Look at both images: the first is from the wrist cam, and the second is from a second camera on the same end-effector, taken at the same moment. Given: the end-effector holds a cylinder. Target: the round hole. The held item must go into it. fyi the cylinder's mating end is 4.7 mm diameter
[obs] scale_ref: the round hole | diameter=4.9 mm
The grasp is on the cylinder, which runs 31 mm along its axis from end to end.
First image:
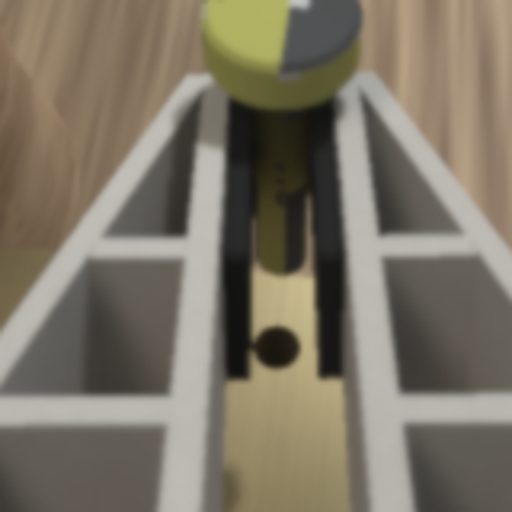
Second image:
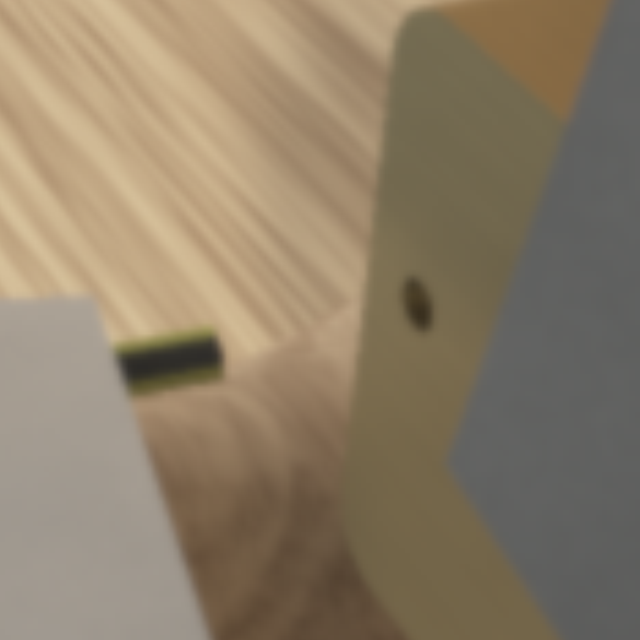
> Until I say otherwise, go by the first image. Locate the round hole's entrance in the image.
(276, 347)

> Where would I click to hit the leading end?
(281, 255)

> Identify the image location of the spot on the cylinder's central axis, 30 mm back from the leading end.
(281, 21)

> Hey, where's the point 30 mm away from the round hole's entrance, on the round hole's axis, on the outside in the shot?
(273, 191)

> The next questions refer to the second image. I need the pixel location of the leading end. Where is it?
(214, 353)

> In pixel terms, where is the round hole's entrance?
(417, 305)

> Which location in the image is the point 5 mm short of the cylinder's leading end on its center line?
(156, 364)

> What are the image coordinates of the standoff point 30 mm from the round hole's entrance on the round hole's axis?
(93, 391)

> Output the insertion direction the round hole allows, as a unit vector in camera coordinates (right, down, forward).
[0.92, -0.22, 0.31]

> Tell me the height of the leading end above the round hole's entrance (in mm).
19.2 mm

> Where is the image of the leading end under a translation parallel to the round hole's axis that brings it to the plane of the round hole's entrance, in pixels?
(418, 299)

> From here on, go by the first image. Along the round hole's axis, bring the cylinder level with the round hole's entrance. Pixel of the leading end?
(282, 347)

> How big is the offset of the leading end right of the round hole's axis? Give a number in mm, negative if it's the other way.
0.6

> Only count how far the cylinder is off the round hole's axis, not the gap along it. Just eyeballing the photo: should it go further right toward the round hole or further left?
It should go further left.

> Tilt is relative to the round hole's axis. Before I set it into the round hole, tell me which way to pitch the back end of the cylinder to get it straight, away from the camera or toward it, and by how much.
Toward the camera by 6°

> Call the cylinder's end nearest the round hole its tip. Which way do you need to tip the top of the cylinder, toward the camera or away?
toward
